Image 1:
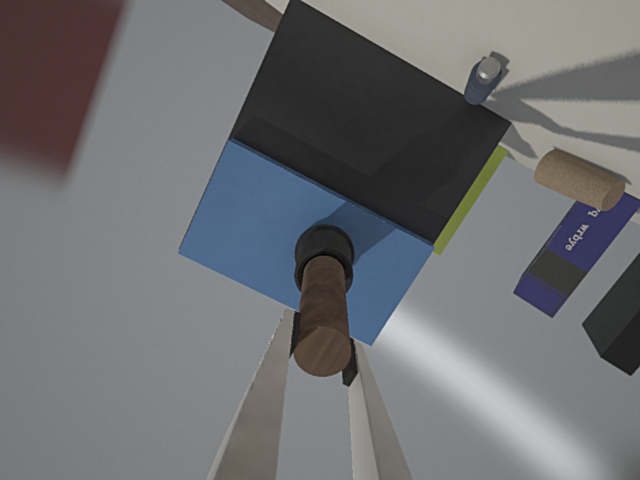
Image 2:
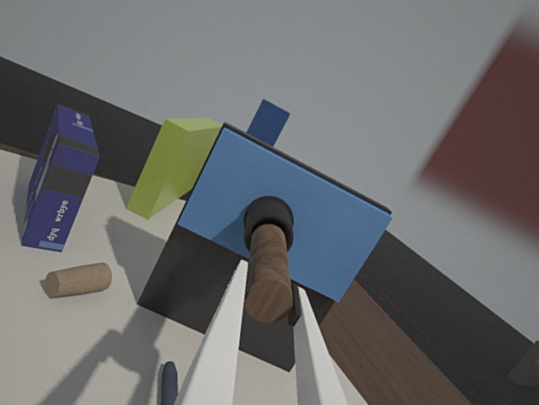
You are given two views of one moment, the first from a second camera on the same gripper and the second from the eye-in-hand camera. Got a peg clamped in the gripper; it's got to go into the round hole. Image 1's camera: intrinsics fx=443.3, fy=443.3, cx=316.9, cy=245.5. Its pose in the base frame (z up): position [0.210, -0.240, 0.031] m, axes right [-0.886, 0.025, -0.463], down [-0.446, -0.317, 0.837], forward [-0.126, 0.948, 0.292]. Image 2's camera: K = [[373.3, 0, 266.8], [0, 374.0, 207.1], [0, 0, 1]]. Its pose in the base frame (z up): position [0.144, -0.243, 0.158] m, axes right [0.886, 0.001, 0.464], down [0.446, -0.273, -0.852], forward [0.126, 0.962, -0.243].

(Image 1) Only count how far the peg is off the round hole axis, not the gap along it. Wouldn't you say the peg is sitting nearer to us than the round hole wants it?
Yes
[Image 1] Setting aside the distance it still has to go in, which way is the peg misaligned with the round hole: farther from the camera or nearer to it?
Nearer
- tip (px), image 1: [323, 274]
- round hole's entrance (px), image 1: [323, 276]
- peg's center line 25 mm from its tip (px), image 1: [323, 299]
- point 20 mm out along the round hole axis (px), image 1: [323, 295]
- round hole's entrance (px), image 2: [268, 237]
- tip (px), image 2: [268, 240]
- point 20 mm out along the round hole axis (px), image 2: [268, 252]
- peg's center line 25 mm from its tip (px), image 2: [268, 259]
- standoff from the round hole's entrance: 0.001 m
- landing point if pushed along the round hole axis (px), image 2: [268, 239]
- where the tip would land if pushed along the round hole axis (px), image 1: [324, 273]
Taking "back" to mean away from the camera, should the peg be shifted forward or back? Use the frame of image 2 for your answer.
forward
